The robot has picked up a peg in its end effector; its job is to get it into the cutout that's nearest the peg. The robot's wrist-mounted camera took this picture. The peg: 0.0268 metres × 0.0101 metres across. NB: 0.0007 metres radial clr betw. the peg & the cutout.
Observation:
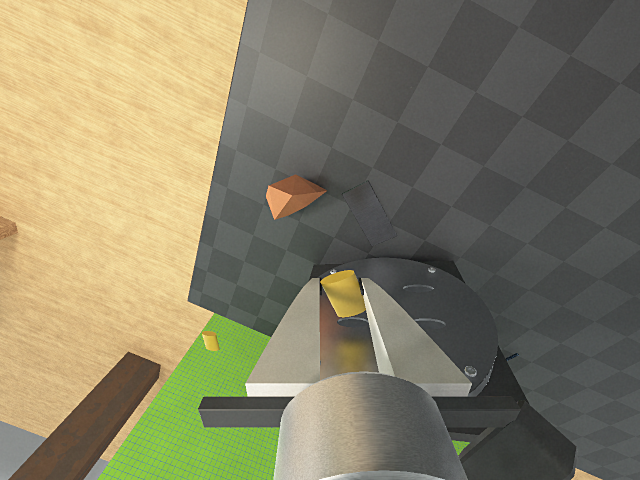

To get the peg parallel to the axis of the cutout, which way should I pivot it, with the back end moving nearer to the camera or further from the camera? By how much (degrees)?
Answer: further, 5°
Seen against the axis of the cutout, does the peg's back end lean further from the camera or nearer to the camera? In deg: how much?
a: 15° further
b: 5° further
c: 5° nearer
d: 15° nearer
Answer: c
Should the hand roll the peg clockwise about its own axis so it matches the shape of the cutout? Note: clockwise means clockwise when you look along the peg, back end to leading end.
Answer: yes
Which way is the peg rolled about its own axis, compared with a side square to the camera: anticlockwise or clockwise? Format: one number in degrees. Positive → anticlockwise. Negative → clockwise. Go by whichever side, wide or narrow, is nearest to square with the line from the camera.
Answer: -12
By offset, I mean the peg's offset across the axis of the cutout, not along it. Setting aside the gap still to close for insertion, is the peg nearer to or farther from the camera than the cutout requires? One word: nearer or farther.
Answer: nearer
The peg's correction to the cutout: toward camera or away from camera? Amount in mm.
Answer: Away from camera, 5.4 mm.
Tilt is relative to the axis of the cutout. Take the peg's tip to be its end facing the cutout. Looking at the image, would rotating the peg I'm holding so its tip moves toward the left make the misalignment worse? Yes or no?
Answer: No
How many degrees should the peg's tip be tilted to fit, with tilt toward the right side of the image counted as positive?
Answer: -13°
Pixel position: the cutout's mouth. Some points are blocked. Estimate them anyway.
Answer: [352, 322]
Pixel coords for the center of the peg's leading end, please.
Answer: [352, 310]
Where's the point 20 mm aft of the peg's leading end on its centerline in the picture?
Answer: [345, 294]
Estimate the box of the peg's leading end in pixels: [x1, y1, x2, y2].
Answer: [337, 304, 368, 317]
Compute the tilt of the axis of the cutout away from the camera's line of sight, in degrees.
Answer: 43°
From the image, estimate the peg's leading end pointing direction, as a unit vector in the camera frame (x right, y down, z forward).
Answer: [0.36, 0.78, 0.51]
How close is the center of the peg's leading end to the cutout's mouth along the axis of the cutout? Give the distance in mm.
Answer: 18.6 mm
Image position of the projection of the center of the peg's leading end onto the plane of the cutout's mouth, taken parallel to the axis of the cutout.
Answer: [354, 326]
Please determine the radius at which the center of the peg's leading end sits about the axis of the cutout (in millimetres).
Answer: 5.5 mm
